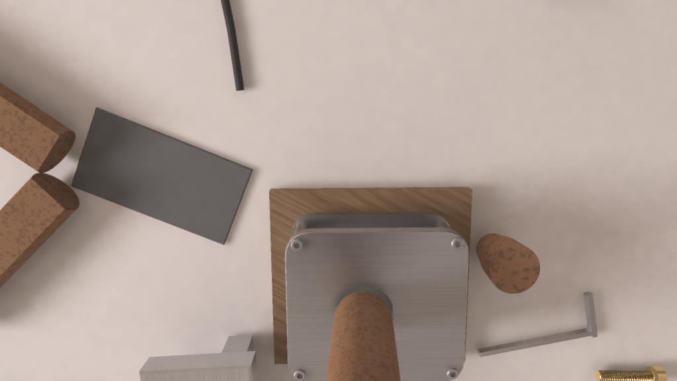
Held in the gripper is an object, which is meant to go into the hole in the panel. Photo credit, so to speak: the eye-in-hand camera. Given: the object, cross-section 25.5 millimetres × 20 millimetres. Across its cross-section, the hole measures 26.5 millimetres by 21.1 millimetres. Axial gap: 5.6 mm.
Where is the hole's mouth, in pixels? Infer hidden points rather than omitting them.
(365, 314)
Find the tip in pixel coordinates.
(363, 318)
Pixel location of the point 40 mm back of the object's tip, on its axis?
(363, 366)
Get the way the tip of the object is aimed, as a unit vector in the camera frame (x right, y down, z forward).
[0.05, -0.18, 0.98]
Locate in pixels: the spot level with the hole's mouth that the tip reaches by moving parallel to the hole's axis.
(362, 313)
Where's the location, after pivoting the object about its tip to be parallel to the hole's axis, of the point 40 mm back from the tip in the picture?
(369, 366)
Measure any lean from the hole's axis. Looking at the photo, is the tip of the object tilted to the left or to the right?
To the right.
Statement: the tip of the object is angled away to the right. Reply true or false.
true
